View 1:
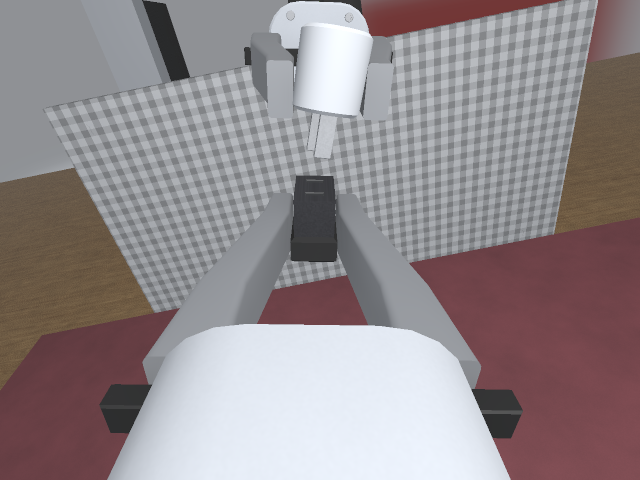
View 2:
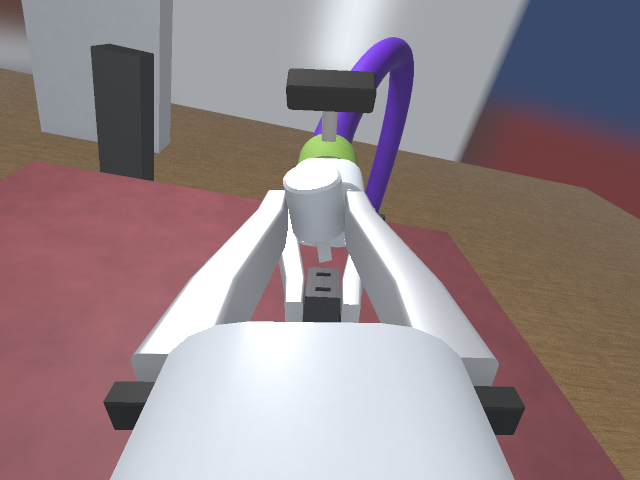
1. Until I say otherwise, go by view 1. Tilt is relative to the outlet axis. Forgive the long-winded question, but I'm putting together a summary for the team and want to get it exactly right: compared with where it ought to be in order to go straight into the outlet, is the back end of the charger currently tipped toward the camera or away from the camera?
Away
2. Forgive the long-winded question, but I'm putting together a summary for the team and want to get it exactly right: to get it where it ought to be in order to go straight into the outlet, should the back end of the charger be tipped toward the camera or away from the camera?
Toward
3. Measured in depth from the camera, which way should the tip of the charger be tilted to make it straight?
Away from the camera
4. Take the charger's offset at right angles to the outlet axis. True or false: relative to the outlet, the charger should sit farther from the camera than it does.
True
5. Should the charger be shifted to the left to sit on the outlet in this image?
Yes
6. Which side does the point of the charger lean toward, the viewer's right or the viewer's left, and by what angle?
The viewer's left, 8°
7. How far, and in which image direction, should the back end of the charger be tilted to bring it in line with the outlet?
8° to the left
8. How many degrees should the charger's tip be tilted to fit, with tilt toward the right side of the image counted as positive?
8°
